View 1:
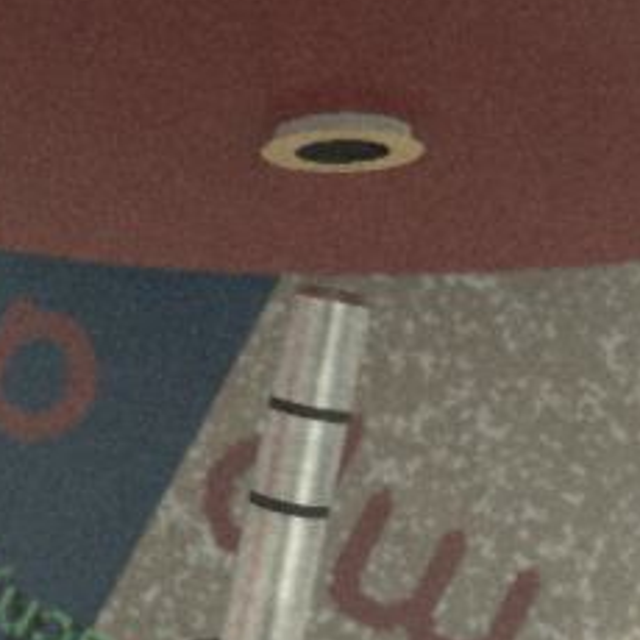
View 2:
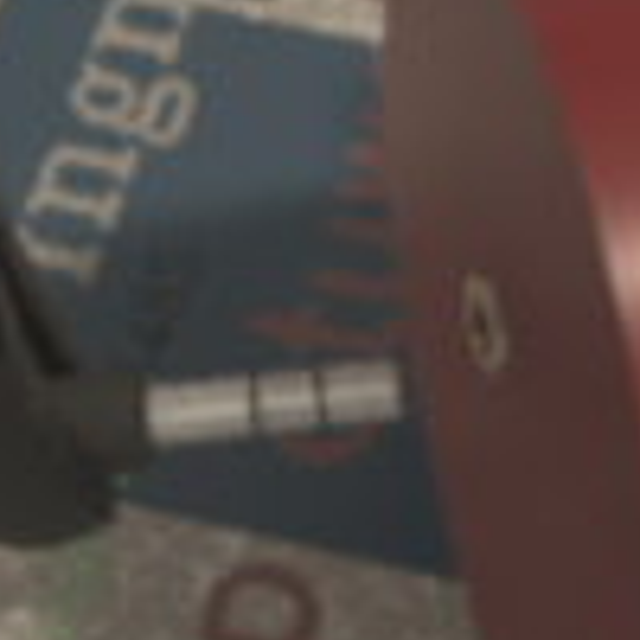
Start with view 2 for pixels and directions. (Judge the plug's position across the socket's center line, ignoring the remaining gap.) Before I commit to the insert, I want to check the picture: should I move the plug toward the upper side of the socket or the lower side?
Move it toward the upper side in the picture.
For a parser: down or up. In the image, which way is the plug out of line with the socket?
down
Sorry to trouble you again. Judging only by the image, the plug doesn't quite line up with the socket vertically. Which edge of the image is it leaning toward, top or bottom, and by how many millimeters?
Bottom, 5.1 mm
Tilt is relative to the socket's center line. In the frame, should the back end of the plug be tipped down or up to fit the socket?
down
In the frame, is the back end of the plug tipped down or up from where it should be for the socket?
up
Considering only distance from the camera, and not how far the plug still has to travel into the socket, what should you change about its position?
Move it closer to the camera
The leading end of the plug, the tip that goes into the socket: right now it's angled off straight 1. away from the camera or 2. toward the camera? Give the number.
2
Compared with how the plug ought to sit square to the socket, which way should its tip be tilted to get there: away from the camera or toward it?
Away from the camera
